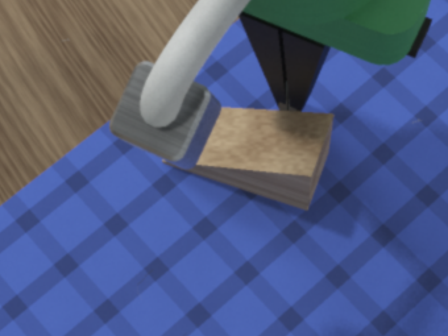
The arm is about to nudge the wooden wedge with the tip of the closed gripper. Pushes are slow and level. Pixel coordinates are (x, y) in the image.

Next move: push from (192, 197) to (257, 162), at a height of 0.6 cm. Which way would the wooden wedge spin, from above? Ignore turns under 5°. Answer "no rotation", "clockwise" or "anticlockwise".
clockwise
